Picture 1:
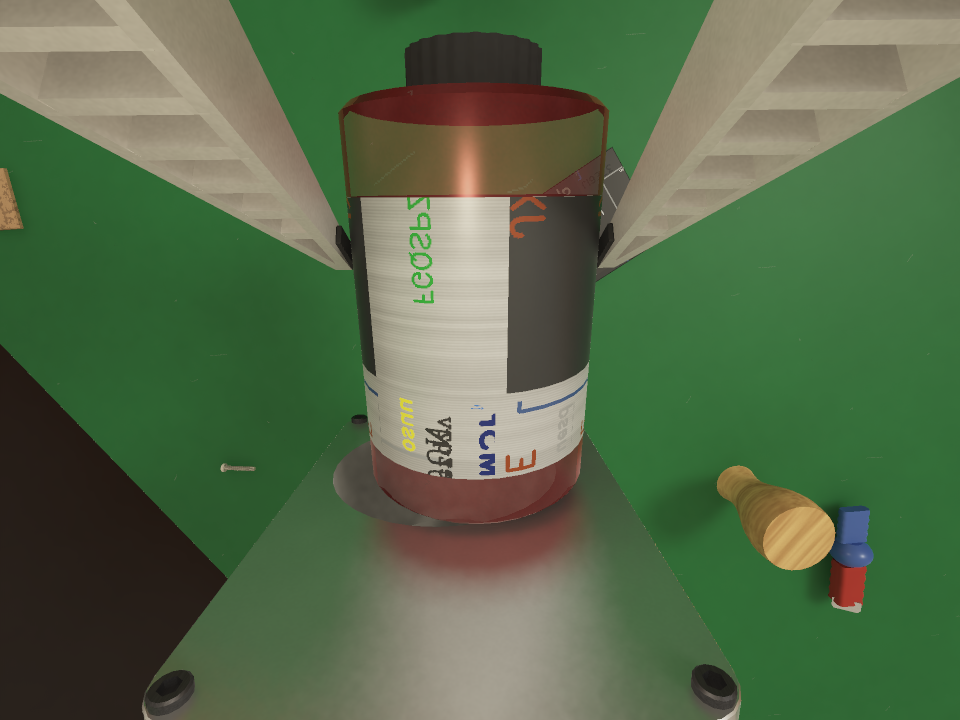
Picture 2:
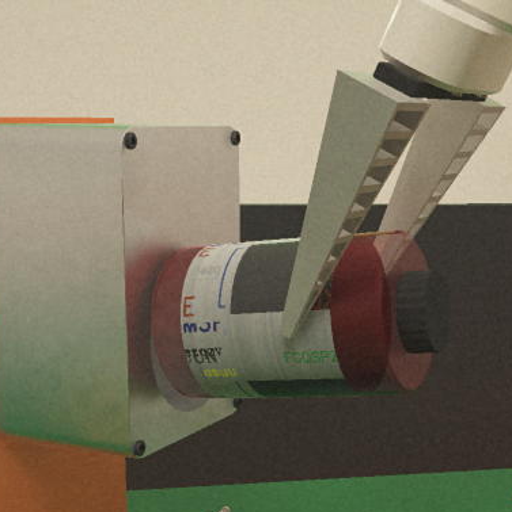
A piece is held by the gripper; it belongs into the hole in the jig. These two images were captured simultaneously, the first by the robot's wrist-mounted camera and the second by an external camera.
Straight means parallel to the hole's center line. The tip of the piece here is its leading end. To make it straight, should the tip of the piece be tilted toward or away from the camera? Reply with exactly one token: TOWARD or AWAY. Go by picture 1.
TOWARD
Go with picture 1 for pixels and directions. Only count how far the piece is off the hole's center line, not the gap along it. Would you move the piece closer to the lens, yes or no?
No
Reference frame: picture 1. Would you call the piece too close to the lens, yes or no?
Yes
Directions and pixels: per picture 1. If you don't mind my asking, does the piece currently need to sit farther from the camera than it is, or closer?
farther
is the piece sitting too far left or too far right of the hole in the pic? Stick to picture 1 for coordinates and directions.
too far right
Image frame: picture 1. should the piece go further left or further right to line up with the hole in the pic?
further left
